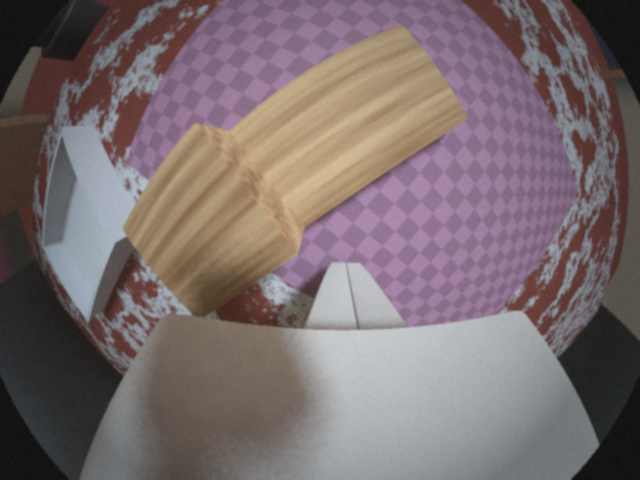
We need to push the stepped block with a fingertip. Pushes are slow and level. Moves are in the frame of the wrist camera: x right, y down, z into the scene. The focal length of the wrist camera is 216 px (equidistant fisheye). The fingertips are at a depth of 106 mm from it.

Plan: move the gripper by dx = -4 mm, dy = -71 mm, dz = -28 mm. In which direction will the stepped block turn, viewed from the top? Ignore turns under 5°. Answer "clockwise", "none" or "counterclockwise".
counterclockwise
